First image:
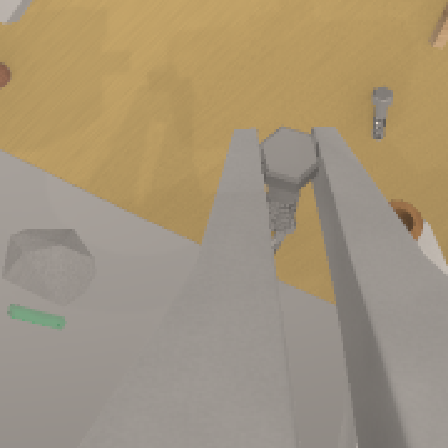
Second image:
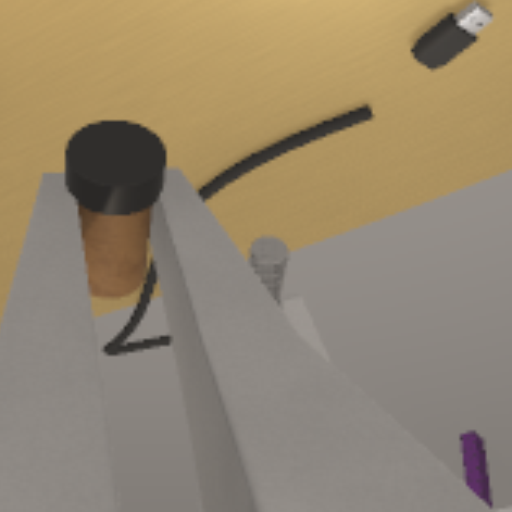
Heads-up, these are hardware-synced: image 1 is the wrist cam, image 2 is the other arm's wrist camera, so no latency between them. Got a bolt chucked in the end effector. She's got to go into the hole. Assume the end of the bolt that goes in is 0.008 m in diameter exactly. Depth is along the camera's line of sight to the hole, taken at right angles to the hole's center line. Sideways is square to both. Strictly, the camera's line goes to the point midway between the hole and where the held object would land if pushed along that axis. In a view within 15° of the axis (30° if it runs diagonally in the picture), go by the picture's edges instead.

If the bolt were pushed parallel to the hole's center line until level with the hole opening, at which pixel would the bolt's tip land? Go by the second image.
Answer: (272, 240)
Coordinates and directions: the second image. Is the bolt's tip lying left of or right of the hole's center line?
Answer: right
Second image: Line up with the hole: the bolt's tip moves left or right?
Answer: left
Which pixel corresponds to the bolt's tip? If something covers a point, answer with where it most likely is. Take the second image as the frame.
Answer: (270, 248)
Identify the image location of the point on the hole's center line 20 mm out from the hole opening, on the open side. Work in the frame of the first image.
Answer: (419, 187)
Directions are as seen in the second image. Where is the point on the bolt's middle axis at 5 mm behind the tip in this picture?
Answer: (266, 266)
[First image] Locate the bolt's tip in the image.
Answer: (278, 219)
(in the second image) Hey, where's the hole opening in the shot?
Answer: (108, 272)
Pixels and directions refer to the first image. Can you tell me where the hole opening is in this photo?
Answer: (399, 221)
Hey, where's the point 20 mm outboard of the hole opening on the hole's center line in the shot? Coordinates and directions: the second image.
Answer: (103, 336)
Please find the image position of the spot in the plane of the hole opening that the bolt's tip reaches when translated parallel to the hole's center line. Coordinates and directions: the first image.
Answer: (278, 223)
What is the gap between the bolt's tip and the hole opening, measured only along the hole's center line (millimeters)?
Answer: 2.6
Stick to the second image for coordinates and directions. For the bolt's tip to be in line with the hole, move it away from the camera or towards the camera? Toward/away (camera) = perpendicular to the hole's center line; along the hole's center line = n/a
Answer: towards
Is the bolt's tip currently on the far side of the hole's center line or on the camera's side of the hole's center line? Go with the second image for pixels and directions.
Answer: far side
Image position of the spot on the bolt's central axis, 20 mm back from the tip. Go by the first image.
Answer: (284, 186)
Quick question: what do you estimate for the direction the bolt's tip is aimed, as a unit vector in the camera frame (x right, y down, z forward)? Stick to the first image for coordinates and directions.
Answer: [0.07, 0.51, 0.86]
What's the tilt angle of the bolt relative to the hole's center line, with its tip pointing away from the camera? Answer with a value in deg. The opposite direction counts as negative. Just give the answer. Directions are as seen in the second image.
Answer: +1
